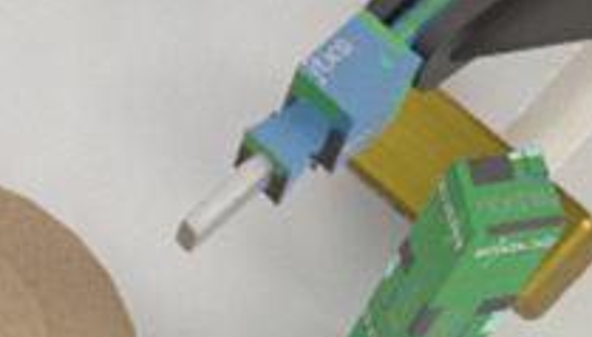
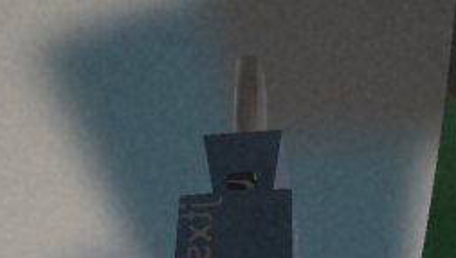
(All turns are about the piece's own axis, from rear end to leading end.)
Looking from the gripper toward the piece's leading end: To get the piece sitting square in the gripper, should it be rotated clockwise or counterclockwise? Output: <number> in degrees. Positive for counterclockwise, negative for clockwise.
-8

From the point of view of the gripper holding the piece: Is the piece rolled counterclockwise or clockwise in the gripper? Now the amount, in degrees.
8° counterclockwise

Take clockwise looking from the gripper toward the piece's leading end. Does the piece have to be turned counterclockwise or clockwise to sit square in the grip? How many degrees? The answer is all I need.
8° clockwise
